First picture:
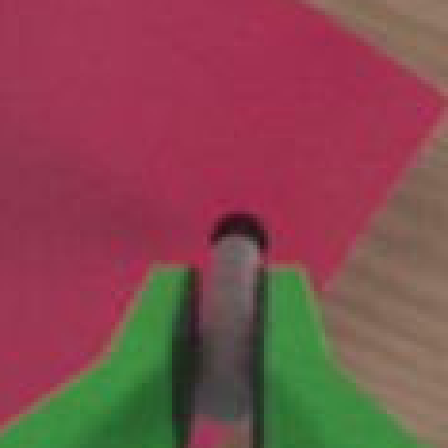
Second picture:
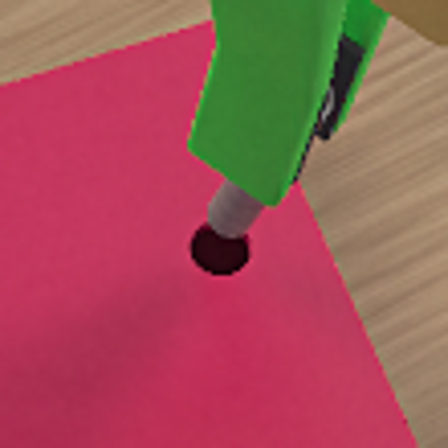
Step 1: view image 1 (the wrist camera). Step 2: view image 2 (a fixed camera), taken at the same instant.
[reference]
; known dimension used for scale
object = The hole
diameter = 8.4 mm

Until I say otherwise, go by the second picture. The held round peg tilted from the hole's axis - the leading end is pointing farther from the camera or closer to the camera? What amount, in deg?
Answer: 3 degrees farther
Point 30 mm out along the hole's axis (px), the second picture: (238, 137)
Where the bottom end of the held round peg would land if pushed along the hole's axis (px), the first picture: (241, 244)
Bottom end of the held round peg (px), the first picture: (236, 257)
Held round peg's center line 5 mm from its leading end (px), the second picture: (240, 200)
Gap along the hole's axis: 9.3 mm
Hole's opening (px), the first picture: (238, 241)
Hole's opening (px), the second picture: (220, 247)
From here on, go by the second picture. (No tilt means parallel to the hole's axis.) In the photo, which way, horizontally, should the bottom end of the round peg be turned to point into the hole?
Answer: Right
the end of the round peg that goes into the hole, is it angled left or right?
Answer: left
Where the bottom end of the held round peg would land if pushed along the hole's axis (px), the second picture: (224, 248)
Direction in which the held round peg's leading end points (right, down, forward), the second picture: [-0.26, 0.48, 0.84]
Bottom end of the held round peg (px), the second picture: (230, 215)
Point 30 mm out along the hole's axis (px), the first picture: (220, 288)
